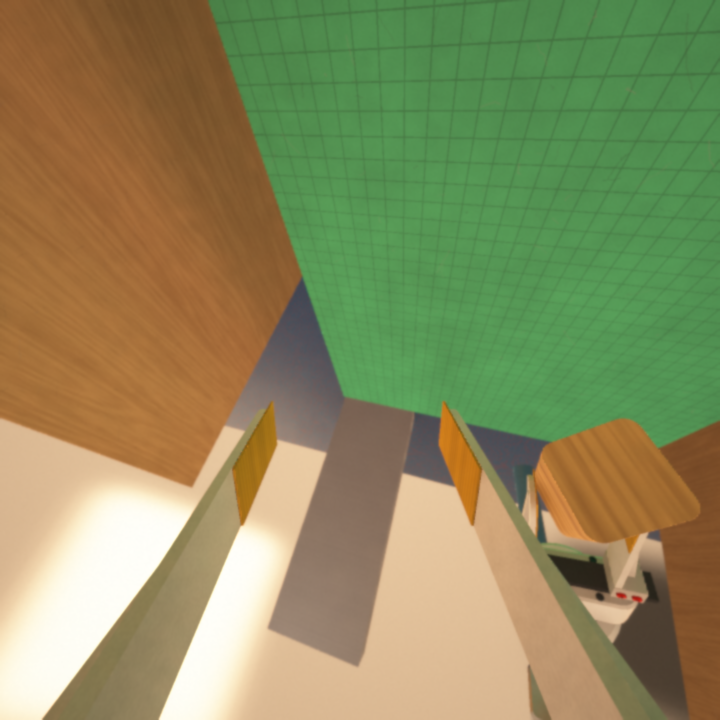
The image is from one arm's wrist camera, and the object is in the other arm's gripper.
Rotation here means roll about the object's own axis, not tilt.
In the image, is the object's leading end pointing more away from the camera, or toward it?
Toward
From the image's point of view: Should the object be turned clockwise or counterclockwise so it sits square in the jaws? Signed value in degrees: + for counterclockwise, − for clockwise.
-24
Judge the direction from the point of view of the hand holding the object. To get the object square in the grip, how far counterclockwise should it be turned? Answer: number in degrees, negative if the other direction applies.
+24
